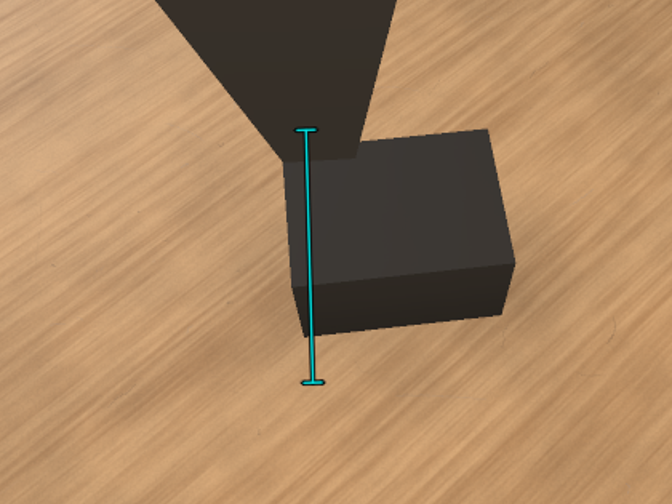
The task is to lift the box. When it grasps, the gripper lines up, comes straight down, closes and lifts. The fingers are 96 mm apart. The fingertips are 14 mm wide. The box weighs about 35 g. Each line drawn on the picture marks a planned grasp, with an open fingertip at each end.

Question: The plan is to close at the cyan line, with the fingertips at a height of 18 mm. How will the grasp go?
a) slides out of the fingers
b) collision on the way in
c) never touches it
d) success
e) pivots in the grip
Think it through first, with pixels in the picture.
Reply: Open fingertips: (305, 130) and (312, 382)
Way in: clear.
The fingers overlap it by 22 mm from their tips.
Width at the pads: 50 mm
Once gripped, the pads press on it head-on.
Weight: about 35 g
Center of mass: (394, 234), 31 mm horizontally from the middle of where it's gripped
The pads can hold that.
Answer: d
